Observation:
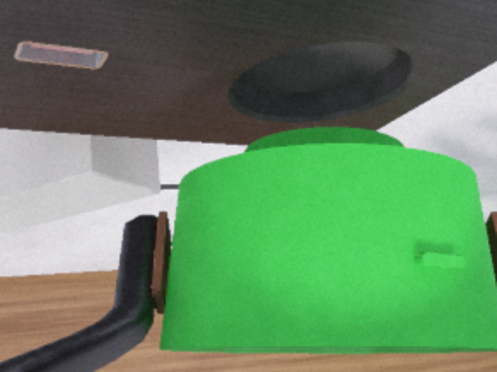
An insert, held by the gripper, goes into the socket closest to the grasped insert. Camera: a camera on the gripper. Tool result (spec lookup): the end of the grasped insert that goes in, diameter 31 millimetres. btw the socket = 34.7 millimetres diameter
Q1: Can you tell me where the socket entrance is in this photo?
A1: (321, 87)
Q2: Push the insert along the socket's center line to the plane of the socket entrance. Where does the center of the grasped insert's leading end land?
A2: (313, 83)
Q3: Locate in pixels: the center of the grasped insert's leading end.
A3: (323, 154)
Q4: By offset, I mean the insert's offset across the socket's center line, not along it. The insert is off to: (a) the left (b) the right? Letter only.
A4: a
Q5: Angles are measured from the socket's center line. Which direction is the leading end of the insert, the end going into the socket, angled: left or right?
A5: right
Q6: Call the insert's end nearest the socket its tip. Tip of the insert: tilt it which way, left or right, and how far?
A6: 6° to the left
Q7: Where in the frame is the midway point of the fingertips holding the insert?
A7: (326, 224)
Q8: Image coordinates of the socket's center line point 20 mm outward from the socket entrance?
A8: (335, 186)
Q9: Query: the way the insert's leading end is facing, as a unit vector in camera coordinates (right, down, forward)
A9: [0.00, -0.97, 0.24]
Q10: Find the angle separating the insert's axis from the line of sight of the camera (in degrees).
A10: 72°
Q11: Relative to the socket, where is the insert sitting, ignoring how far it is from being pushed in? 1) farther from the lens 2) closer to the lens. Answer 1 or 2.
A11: 2
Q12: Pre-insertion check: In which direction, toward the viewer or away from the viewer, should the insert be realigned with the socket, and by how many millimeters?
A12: Away from the viewer, 2.5 mm
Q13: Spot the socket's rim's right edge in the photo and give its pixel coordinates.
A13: (412, 72)
